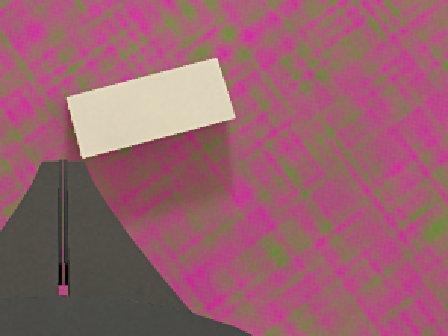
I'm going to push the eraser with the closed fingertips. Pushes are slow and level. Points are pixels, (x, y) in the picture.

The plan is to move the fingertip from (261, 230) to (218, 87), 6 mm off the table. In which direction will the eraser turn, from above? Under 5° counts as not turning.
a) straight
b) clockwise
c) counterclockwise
c
